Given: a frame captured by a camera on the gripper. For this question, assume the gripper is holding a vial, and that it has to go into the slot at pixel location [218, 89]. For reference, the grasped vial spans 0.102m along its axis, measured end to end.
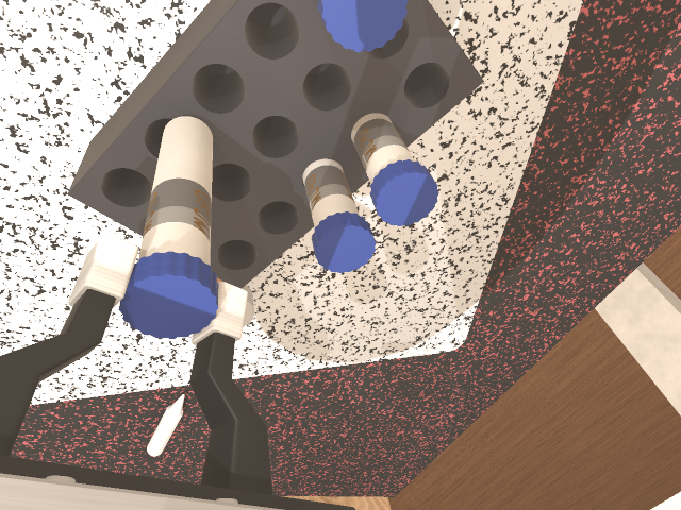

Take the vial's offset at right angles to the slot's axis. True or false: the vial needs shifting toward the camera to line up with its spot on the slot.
True
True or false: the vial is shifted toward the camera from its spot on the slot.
False
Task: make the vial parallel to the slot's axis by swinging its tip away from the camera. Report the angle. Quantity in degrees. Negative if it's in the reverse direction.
0
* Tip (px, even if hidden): [188, 137]
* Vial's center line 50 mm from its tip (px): [181, 202]
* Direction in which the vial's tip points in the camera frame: [-0.20, -0.63, 0.75]
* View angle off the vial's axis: 27°
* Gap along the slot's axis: 4.0 mm
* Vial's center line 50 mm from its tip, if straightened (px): [181, 202]
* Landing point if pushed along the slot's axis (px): [188, 133]
